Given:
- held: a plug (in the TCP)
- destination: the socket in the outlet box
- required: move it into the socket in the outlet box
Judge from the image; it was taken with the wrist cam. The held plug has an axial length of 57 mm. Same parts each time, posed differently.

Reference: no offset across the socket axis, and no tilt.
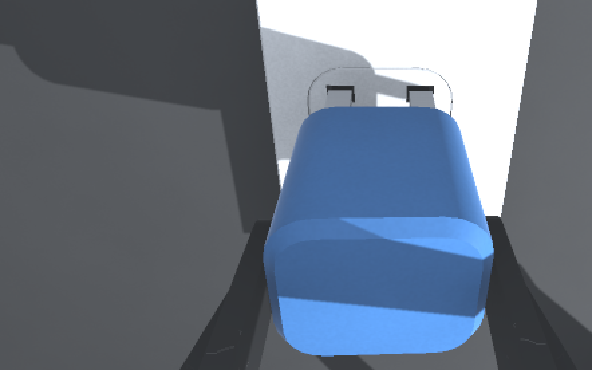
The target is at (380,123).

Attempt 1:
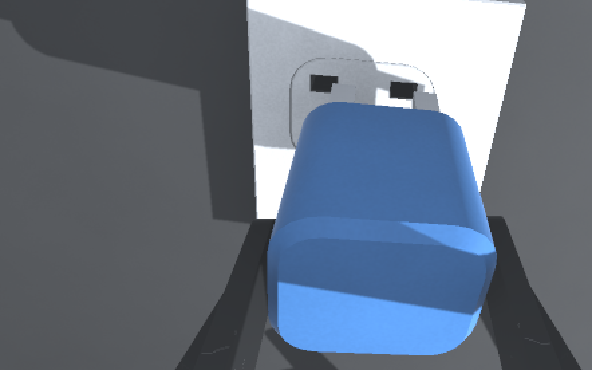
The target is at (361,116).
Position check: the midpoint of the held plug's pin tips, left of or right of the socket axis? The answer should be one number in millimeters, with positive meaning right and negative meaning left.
5

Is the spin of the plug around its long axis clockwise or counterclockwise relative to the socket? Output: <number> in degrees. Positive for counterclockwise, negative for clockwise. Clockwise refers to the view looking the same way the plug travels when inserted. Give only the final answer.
-1

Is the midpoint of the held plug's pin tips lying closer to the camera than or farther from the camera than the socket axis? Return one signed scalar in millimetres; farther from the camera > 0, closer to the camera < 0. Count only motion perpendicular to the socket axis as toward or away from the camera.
0

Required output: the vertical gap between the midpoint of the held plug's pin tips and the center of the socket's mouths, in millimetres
2 mm

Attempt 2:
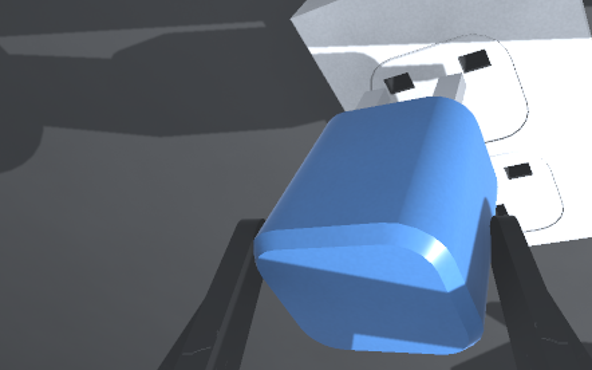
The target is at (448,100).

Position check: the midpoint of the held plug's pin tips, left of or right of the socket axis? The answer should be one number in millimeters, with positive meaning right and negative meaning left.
-5

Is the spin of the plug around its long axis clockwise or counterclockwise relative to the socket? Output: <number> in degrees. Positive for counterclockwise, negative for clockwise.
-3

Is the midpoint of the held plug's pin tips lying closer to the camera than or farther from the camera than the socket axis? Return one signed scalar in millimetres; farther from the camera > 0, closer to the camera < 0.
4

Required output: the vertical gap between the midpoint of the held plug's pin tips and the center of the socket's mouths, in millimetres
4 mm

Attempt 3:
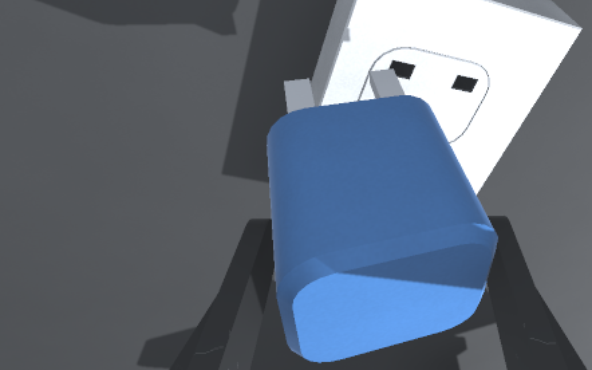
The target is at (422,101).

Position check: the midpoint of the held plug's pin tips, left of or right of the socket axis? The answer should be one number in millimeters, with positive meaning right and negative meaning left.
-23

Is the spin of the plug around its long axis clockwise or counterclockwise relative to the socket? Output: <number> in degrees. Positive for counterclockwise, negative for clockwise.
19

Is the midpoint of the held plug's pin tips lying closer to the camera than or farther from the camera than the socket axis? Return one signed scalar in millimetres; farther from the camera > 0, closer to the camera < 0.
-15

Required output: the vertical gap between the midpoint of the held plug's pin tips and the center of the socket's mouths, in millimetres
11 mm

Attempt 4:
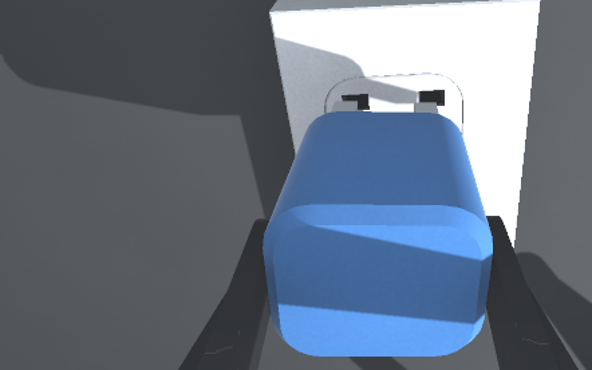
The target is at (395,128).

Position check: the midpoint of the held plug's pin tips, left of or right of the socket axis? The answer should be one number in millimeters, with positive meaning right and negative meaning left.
-3

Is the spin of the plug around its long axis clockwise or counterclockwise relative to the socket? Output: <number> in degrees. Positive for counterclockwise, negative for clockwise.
-4

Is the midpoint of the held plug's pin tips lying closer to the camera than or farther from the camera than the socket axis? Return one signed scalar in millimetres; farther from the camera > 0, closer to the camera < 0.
0

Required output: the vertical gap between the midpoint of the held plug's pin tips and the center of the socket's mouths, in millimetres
5 mm

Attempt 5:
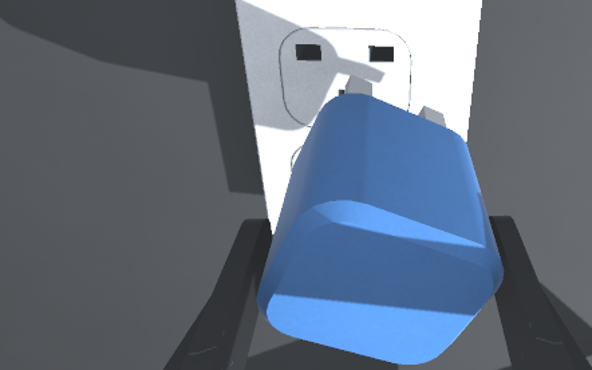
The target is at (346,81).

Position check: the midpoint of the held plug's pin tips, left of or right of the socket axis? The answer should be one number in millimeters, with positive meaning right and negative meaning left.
12

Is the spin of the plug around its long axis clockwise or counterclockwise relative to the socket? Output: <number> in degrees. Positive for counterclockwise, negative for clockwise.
-25

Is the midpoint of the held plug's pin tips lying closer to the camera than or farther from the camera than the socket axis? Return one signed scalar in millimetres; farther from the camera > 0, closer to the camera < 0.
4

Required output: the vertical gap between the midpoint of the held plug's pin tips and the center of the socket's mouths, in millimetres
17 mm
